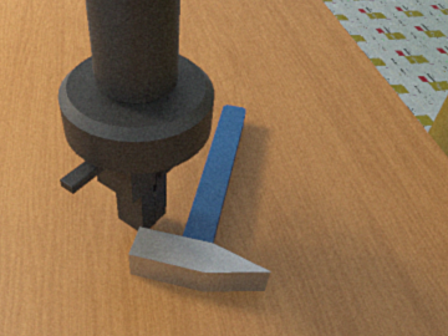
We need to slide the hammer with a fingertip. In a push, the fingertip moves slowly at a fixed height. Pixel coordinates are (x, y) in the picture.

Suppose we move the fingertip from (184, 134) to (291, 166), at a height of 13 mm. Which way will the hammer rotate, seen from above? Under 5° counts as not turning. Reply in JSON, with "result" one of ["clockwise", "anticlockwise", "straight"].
{"result": "clockwise"}
